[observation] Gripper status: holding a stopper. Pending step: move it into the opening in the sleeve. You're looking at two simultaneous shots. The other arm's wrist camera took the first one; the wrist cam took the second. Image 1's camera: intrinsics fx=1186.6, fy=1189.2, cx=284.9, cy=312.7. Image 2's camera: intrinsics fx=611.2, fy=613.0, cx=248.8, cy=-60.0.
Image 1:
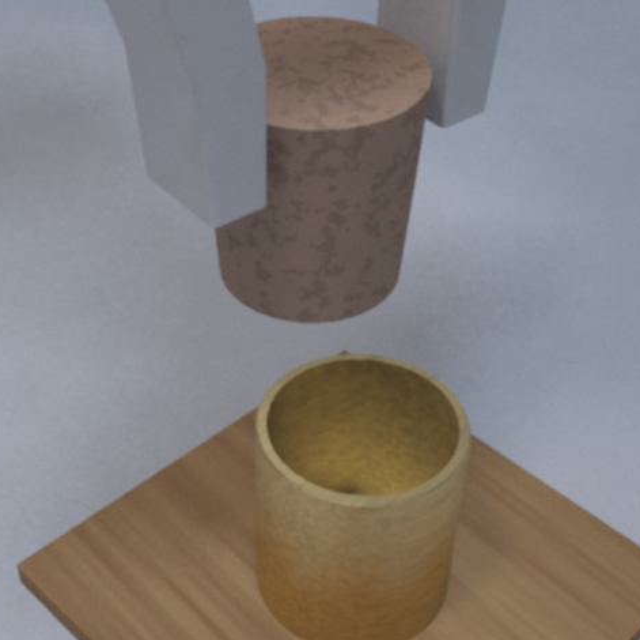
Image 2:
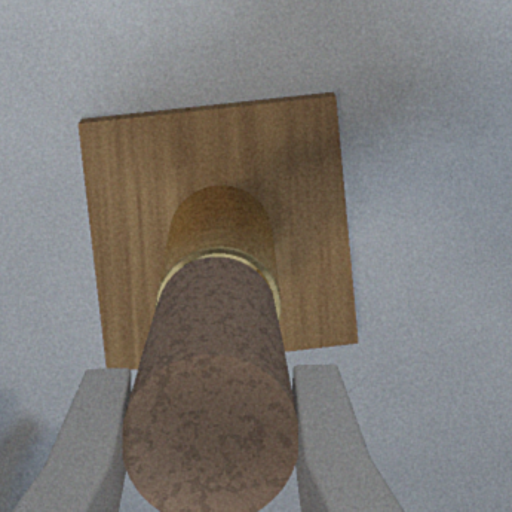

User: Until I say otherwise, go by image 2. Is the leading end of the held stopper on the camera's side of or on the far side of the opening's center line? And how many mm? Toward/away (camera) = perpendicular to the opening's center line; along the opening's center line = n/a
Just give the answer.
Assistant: Camera's side, 15 mm

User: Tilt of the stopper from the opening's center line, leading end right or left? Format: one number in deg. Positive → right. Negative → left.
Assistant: 0.4

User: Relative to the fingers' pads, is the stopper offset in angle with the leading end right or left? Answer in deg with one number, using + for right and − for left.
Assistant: 0.4

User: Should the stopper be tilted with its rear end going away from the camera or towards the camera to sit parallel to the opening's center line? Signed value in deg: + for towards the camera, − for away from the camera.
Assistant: 0.2

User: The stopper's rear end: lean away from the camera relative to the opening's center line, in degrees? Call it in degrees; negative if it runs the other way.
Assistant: 0.2

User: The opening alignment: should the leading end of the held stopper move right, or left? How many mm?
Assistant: 0 mm

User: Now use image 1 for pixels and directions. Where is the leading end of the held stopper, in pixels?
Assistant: (309, 264)

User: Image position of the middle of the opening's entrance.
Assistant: (362, 423)

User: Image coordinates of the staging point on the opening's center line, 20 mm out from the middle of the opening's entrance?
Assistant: (369, 330)

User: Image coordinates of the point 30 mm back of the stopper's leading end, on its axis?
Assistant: (314, 97)

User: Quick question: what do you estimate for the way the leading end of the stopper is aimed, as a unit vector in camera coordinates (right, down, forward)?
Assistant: [-0.01, 0.77, 0.64]

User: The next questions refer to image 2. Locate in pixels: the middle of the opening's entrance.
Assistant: (218, 308)

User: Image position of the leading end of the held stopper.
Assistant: (216, 314)

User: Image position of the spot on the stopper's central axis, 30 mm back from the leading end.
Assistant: (211, 419)

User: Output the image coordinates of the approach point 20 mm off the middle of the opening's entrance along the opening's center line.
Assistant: (216, 361)

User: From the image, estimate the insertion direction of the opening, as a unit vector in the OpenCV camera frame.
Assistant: [-0.03, -0.05, 1.00]

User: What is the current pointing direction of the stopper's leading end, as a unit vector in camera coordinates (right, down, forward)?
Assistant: [-0.02, -0.06, 1.00]

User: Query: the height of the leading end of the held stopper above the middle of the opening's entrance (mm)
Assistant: 24 mm

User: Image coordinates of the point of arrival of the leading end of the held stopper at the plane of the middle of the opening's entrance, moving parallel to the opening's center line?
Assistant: (218, 257)

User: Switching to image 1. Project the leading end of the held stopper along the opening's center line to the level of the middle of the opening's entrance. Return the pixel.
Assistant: (306, 375)

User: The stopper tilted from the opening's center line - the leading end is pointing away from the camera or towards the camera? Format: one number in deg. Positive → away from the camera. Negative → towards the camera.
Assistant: 0.4
